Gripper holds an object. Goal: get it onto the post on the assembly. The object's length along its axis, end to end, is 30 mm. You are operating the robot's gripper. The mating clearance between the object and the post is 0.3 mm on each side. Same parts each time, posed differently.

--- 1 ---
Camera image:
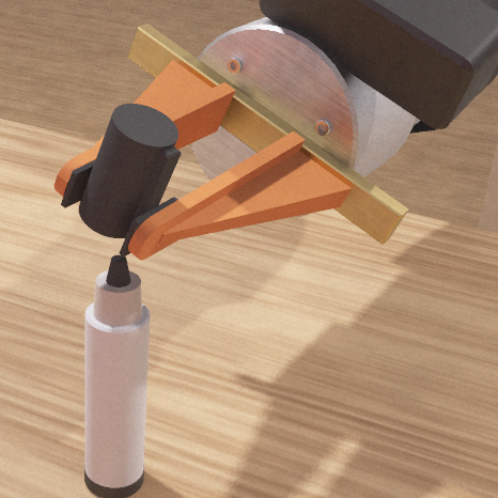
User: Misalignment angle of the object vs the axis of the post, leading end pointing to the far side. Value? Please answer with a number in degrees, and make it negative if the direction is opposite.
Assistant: 12.3
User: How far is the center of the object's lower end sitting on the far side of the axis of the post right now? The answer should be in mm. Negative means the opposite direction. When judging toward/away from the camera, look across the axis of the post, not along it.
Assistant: -1
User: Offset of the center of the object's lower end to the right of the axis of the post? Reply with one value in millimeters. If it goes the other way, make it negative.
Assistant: -3
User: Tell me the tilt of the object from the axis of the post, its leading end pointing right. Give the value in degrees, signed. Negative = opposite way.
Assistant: -16.1
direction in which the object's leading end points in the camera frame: [-0.32, 0.72, 0.62]

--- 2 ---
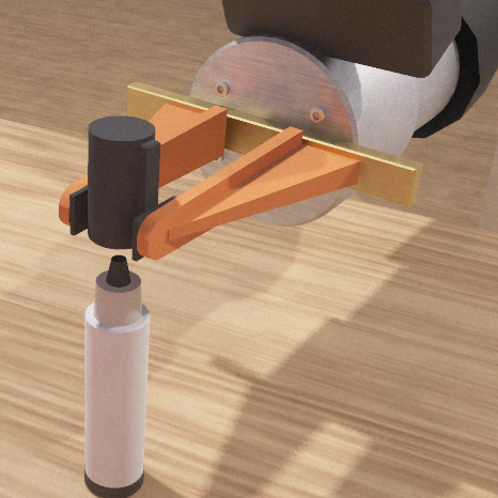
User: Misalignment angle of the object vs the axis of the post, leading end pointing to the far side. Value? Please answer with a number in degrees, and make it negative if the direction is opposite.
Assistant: 0.0
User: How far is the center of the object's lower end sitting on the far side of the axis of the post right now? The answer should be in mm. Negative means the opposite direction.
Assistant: 0
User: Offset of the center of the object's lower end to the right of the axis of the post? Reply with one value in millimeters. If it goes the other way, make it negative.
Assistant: 0
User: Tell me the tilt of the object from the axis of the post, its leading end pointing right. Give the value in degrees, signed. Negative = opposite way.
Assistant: 0.0
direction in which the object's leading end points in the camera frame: [-0.04, 0.88, 0.48]

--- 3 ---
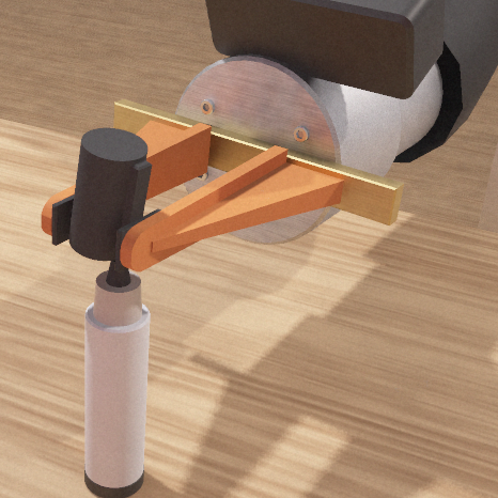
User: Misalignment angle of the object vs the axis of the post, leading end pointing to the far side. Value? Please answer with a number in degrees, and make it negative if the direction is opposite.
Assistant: 5.4
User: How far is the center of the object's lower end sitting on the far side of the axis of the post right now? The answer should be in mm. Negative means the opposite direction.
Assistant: 1
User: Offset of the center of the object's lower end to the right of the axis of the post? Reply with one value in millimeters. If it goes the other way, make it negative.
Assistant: -5
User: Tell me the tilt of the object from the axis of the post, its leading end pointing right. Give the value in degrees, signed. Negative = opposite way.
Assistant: -6.6
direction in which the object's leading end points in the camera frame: [-0.15, 0.82, 0.55]

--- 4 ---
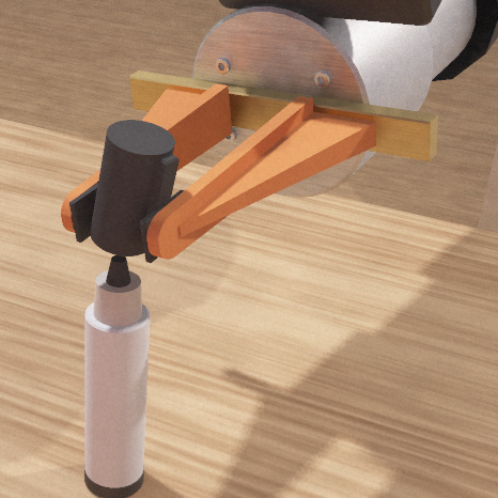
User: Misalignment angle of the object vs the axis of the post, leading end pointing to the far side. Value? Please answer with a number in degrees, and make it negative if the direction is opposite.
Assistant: 6.5
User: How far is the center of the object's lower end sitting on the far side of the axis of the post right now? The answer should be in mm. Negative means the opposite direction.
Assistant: -4
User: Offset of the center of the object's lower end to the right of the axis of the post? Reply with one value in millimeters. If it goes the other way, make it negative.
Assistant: 1
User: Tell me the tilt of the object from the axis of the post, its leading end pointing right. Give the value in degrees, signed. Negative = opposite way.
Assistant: -7.8
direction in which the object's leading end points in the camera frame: [-0.17, 0.81, 0.57]

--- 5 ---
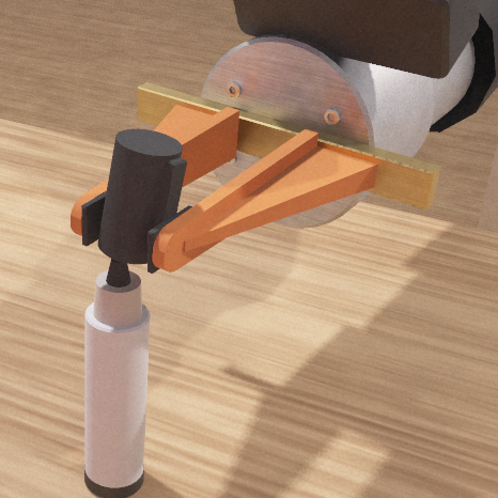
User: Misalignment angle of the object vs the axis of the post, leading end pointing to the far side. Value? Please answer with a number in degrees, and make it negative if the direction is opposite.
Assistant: -1.5
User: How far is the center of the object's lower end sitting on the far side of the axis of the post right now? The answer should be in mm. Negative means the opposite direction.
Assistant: -5
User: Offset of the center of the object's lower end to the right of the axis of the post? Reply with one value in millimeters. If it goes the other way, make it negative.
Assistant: 3
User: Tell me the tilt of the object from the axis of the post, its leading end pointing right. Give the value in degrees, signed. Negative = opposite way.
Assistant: -8.0
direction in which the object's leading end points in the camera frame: [-0.17, 0.88, 0.45]

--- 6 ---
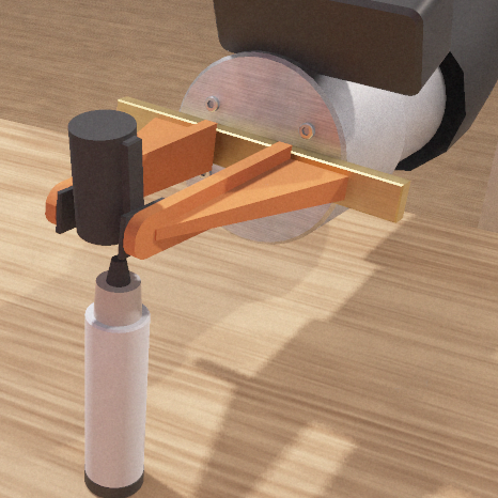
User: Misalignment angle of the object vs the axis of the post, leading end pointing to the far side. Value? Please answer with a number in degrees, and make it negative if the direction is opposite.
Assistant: 4.7
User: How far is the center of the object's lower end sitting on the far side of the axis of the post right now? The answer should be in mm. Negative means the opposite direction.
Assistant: -1
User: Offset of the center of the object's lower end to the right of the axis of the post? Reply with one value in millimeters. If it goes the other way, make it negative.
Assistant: -3
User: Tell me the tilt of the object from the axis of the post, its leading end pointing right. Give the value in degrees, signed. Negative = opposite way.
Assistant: 3.5
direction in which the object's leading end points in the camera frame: [0.02, 0.83, 0.55]

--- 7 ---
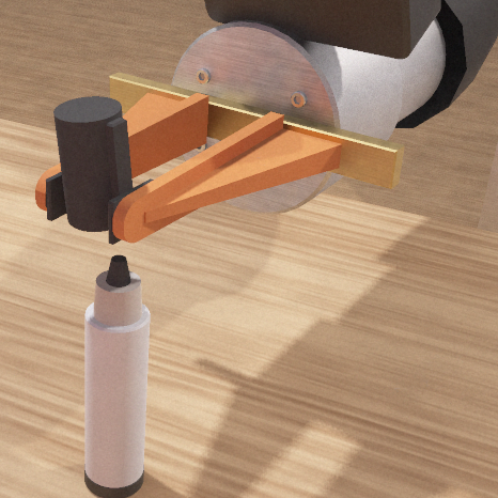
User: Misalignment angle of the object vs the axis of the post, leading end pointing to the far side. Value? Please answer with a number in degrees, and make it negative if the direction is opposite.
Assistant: 1.0
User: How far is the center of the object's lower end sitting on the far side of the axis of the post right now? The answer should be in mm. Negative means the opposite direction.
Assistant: 0
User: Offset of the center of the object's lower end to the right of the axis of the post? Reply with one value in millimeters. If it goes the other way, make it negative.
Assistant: -5
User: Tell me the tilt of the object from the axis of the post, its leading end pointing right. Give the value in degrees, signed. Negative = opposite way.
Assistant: 6.1
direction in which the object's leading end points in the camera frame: [0.07, 0.86, 0.50]

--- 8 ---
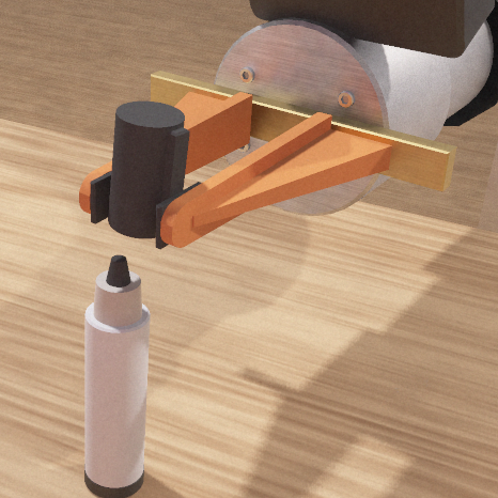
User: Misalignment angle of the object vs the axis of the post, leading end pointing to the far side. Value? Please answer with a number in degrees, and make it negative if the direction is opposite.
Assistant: 0.7
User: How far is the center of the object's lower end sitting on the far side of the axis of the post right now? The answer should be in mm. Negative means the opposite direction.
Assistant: -4
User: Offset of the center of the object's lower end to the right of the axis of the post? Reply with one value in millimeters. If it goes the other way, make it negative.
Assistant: 5
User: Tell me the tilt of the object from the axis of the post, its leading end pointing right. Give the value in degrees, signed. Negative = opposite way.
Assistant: -2.9
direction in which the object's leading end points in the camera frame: [-0.09, 0.87, 0.49]
